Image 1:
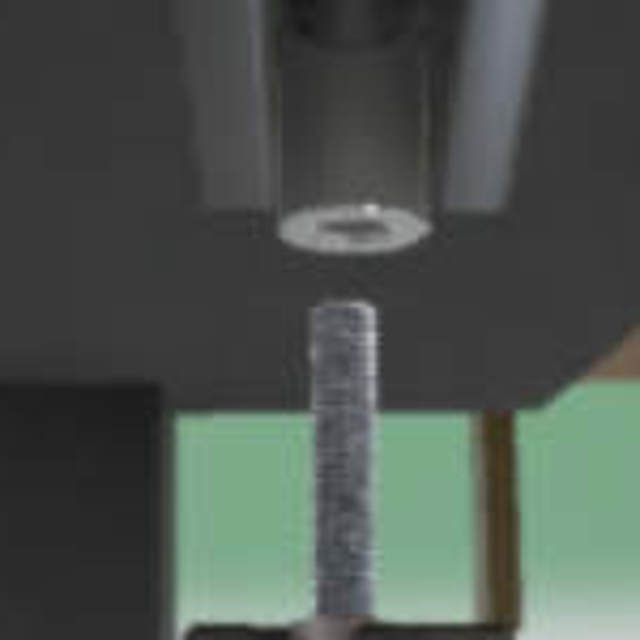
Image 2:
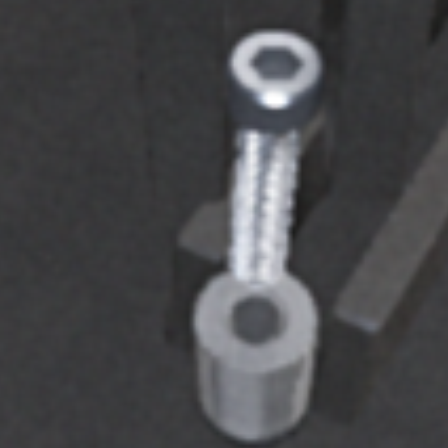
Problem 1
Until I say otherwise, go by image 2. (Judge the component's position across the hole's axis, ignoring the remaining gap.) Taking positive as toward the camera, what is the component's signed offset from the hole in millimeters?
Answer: -2.1 mm
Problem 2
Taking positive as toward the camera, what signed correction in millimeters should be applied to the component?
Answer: +2.1 mm
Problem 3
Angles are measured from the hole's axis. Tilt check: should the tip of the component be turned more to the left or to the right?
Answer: right
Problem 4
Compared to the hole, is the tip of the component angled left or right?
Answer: Left.
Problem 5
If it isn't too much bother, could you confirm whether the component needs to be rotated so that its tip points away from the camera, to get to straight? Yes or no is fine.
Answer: Yes
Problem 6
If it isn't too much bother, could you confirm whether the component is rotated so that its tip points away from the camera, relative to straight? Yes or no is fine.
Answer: No
